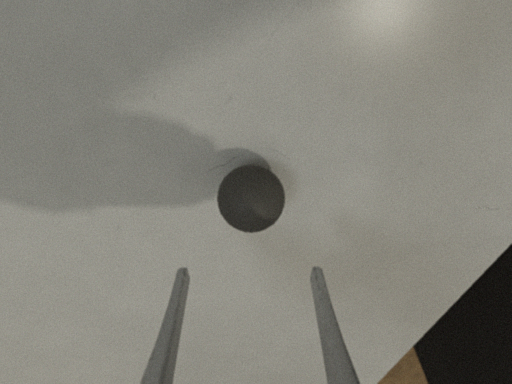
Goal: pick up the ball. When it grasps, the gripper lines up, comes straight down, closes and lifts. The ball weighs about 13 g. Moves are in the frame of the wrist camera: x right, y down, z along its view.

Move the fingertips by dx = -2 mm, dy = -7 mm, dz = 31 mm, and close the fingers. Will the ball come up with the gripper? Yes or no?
No

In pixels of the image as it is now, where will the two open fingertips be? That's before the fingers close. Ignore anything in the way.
[197, 245] and [296, 245]

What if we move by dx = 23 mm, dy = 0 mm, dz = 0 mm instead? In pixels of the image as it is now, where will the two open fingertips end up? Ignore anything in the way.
[240, 273] and [362, 272]

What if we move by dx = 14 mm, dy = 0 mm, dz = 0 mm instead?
[219, 274] and [341, 273]

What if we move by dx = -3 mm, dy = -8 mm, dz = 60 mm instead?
[204, 235] and [288, 235]

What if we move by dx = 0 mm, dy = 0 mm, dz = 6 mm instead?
[191, 269] and [308, 268]

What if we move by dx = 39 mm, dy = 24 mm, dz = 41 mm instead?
[271, 294] and [364, 294]

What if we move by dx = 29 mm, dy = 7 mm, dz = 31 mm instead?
[253, 269] and [352, 269]

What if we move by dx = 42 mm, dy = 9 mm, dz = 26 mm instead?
[277, 277] and [379, 276]
